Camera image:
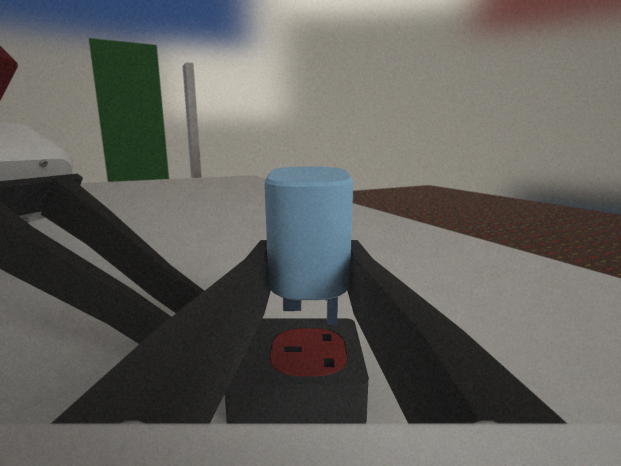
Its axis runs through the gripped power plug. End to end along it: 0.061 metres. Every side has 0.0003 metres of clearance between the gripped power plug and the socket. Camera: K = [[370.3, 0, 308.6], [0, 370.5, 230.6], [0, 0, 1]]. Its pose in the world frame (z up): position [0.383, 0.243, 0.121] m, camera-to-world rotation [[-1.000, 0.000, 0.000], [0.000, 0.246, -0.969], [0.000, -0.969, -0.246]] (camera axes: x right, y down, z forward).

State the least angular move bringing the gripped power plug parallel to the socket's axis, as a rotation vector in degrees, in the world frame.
[3, 0, 0]
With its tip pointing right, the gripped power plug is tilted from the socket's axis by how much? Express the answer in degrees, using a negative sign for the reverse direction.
0
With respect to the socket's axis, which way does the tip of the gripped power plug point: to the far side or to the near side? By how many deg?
Far side, 3°
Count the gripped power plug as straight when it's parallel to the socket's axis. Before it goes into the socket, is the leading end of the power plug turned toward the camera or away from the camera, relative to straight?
away
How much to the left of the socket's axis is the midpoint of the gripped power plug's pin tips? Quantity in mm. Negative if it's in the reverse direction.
-0.4
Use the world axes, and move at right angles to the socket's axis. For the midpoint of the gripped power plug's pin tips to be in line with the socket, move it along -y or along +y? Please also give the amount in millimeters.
-y, 8.5 mm
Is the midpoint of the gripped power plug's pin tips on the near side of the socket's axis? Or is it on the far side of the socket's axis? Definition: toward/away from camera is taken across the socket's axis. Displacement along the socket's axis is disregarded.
Near side
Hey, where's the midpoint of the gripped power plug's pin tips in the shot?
[309, 309]
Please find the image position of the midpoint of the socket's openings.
[308, 349]
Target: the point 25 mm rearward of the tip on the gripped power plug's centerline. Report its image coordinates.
[309, 257]
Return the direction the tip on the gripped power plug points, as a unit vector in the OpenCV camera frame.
[0.00, 0.96, 0.29]
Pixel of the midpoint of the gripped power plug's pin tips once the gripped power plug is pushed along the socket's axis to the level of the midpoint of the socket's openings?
[309, 359]
